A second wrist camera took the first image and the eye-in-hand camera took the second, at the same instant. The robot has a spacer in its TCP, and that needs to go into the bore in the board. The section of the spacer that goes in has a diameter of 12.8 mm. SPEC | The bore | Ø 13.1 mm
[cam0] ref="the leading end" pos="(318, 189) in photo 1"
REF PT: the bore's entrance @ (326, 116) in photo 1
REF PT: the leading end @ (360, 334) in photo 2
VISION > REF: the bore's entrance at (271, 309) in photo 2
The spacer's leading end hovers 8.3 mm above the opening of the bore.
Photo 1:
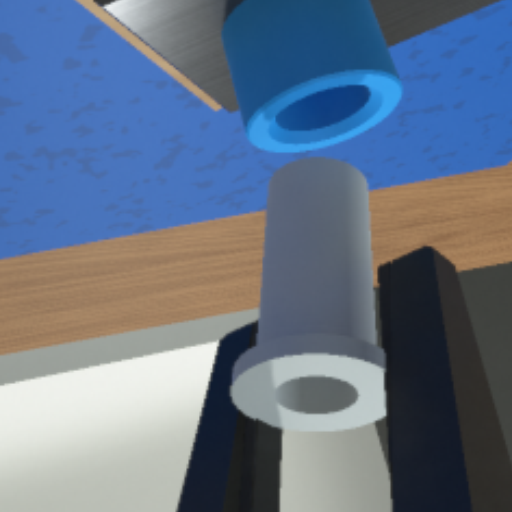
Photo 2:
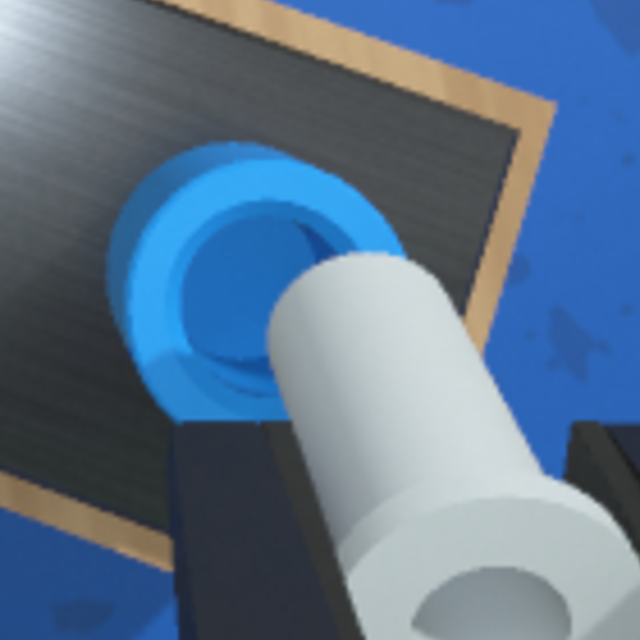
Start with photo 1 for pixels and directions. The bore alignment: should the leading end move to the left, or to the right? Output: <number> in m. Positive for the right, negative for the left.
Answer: 0.0038
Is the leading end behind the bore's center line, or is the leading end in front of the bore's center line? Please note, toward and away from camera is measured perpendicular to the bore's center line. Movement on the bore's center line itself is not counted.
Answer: behind
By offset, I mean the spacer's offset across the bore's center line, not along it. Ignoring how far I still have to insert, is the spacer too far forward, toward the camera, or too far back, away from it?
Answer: It's too far back.
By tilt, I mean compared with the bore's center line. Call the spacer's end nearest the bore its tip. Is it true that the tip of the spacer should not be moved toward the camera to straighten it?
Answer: No
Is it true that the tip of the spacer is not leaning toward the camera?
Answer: Yes
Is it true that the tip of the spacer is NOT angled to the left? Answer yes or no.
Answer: yes
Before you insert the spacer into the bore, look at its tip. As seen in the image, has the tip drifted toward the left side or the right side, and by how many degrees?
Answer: The right side, 13 degrees
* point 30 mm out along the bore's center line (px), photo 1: (403, 356)
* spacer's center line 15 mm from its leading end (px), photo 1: (317, 299)
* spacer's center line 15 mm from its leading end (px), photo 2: (428, 491)
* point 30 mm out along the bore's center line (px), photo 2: (379, 413)
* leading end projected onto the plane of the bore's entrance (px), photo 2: (332, 311)
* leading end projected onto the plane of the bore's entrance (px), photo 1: (300, 131)
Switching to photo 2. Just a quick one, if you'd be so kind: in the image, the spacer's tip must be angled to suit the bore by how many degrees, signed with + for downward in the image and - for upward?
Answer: +24°
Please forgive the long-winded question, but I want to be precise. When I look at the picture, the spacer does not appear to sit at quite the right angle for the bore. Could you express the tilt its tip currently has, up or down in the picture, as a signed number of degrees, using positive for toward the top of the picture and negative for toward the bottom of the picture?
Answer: +24°
